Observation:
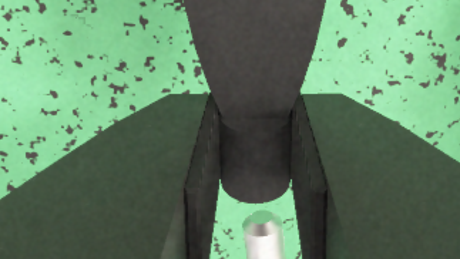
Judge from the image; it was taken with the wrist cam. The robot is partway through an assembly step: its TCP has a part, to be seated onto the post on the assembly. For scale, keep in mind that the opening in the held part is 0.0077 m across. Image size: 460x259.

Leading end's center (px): (255, 181)
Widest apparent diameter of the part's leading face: 69 px
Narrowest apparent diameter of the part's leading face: 44 px
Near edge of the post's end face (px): (262, 223)
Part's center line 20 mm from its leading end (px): (255, 84)
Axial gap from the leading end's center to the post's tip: 9.4 mm
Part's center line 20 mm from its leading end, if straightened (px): (243, 79)
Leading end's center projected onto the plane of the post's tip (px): (260, 224)
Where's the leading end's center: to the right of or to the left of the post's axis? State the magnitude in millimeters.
0.3 mm left
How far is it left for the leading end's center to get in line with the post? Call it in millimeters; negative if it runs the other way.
-0.3
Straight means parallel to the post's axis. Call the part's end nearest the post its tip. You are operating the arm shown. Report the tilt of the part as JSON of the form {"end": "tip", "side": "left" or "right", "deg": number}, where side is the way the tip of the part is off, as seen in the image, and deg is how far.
{"end": "tip", "side": "left", "deg": 5}
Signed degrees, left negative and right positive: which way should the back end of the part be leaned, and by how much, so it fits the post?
-5°
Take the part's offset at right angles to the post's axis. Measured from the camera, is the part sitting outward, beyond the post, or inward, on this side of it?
Inward
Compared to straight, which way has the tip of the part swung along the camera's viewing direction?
Away from the camera
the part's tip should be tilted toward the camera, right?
yes
